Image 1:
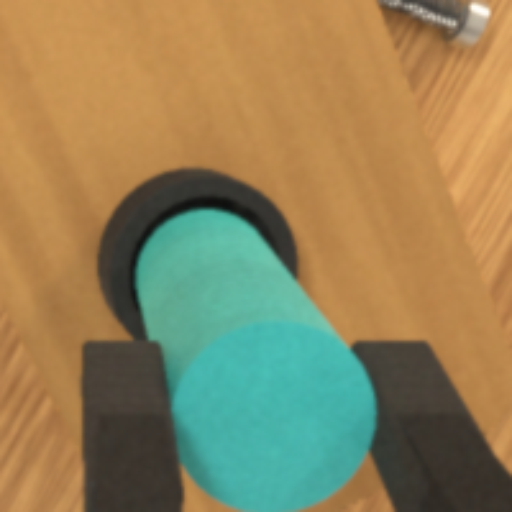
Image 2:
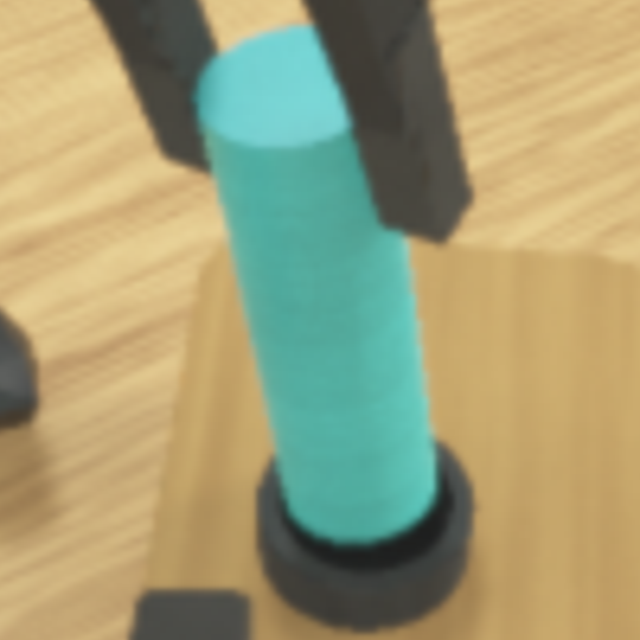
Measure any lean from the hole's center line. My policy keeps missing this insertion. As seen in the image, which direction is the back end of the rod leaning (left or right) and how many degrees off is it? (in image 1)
Left, 9 degrees
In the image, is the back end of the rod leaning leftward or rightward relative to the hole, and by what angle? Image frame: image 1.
Leftward, 9°
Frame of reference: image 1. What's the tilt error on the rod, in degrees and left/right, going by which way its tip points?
9° right
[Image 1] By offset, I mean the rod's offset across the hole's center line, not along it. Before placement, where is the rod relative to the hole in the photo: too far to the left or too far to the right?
It's too far to the left.
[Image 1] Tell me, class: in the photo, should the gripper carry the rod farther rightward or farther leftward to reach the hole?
It should carry it farther rightward.
